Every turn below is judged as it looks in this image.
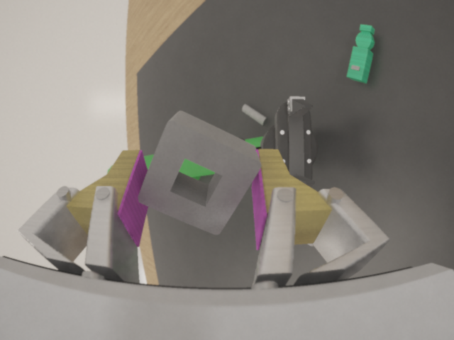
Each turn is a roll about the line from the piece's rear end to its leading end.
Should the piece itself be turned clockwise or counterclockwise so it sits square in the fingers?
Counterclockwise
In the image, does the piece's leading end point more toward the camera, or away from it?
Away
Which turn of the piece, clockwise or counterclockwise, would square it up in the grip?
Counterclockwise
